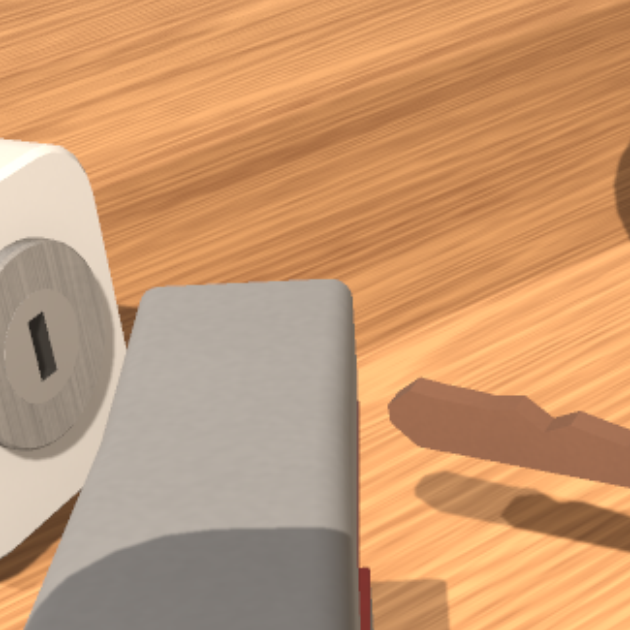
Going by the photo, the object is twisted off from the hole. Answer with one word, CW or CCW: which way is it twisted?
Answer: CCW

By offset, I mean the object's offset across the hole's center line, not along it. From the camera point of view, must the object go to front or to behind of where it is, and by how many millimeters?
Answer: To front, 4 mm

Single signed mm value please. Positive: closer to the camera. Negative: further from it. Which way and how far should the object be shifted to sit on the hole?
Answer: 4
